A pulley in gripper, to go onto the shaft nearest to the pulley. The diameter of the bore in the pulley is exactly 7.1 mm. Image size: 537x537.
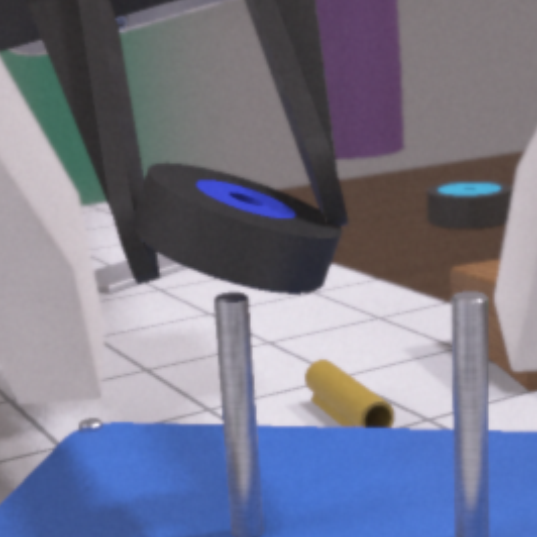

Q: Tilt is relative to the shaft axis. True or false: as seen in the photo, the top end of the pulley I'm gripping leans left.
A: False

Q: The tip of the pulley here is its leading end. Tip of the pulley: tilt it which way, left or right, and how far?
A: 21.0° to the right

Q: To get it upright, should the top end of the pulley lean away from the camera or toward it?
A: away

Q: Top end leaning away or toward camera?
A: toward

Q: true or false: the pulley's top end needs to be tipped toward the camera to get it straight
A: false

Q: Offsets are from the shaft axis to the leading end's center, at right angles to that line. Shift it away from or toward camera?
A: Toward

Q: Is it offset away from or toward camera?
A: Away

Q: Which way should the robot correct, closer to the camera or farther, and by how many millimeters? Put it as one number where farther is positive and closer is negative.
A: -4.7 mm
